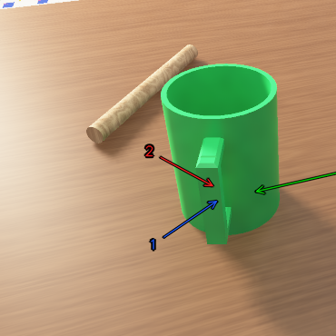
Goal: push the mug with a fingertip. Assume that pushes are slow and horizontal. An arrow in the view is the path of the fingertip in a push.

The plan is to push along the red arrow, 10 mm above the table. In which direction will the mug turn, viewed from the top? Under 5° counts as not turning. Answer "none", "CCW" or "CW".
none
